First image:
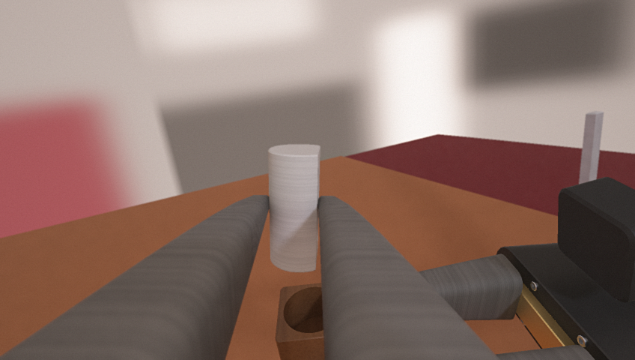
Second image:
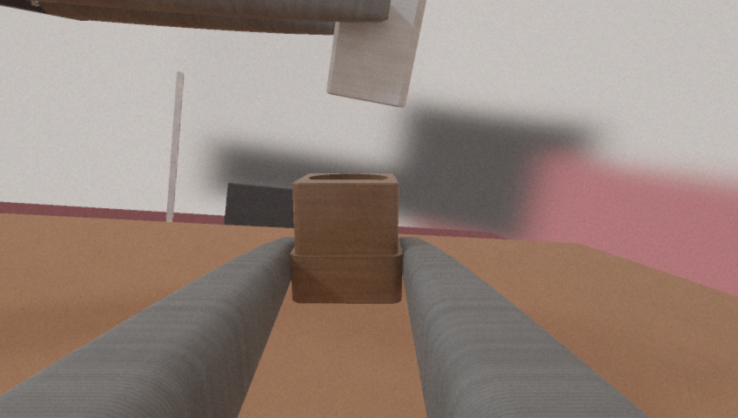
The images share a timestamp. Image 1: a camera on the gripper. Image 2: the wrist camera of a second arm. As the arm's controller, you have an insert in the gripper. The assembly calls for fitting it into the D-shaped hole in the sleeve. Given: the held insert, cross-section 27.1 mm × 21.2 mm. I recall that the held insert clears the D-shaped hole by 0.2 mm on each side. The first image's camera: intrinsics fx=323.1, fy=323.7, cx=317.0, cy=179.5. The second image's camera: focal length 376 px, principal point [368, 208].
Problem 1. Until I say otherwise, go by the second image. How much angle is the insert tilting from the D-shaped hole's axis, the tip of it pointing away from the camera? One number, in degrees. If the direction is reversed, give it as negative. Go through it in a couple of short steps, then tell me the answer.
If it were straight, the insert would be seen about 96° from end-on
It's seen about 87° from end-on
Its tail end leans 96 - 87 = 9° toward the camera, so its tip points away from the camera
Answer: 9
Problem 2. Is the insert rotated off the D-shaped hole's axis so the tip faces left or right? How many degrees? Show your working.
Tip at [365, 100]
20 mm back along its center line: [376, 36]
If it were straight, that would be at [365, 37]
The difference has a component of 10.4 px right
At about 3.07 px/mm, that's 10.4 / 3.07 = 3.4 mm
Its tail end leans asin(3.4 / 20) = 10° that way, so its tip points left
Answer: left, 10 degrees
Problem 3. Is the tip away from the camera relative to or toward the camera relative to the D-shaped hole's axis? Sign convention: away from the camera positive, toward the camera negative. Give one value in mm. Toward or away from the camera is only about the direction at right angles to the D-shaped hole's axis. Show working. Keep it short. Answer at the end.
The second image: tip at [365, 100], D-shaped hole at [348, 177]
The first image: tip at [300, 257], D-shaped hole at [311, 308]
Let g be the gap along the axis, d the offset away from the second image's camera, and s the offset to the right in the second image
s ≈ 6.0 mm
In the second image it looks 26.1 mm out along the axis: 0.99 g + 0.1 d = 26.1
In the first image it looks -1.4 mm across the axis (right is positive): -1.0 d + 0.08 s = -1.4
Solving: g = 26.2 mm, d = 1.9 mm
Answer: 1.9
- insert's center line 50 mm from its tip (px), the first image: [300, 149]
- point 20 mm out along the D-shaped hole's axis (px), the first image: [306, 276]
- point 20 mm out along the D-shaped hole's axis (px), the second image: [347, 118]
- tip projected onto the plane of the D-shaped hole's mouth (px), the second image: [365, 176]
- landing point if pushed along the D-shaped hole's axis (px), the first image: [307, 299]
